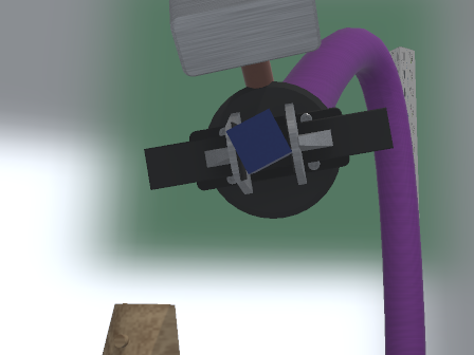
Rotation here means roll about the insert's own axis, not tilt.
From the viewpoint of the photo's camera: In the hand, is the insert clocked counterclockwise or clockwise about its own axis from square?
counterclockwise

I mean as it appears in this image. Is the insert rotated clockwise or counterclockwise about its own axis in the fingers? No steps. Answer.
counterclockwise

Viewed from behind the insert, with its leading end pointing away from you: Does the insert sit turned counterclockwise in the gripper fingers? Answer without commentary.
no

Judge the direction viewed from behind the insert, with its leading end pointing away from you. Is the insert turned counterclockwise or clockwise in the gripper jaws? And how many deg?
clockwise, 18°
